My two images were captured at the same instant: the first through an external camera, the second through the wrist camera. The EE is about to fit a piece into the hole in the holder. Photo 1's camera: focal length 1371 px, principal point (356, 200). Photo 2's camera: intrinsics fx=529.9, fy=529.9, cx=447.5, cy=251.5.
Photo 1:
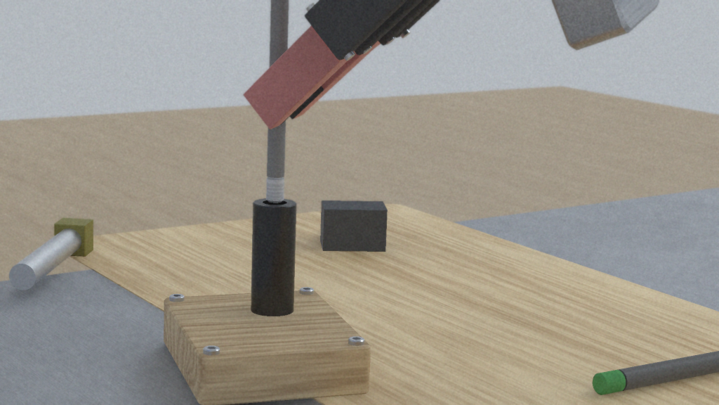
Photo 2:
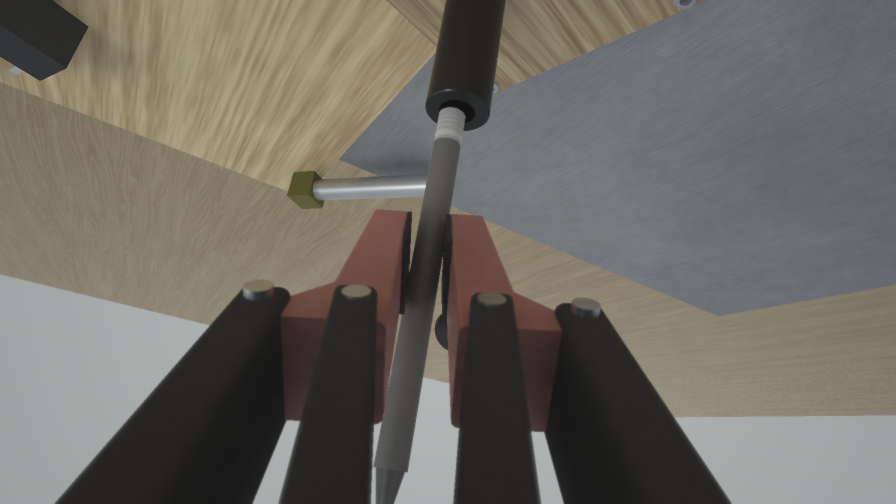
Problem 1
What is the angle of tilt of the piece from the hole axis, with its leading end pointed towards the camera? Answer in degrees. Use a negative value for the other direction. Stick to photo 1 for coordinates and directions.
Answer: 0
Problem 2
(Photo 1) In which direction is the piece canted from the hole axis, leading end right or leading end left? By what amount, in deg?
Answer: 0°
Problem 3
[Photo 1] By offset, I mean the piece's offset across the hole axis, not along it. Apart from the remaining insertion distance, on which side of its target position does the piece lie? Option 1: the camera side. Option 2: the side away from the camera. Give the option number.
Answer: 2
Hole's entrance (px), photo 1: (274, 202)
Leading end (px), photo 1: (274, 201)
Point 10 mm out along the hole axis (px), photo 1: (275, 179)
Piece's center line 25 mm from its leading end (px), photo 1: (276, 144)
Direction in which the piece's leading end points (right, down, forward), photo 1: [-0.04, 0.98, 0.21]
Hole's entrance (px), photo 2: (457, 112)
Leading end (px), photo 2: (452, 113)
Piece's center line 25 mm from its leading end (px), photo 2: (439, 187)
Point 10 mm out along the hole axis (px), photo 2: (452, 140)
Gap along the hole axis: 0.2 mm
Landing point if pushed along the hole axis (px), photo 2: (452, 112)
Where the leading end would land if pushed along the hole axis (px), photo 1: (274, 201)
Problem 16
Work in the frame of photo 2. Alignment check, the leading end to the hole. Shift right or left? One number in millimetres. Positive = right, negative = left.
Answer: 1.2
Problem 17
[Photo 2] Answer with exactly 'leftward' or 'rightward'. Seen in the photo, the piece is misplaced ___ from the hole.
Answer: leftward
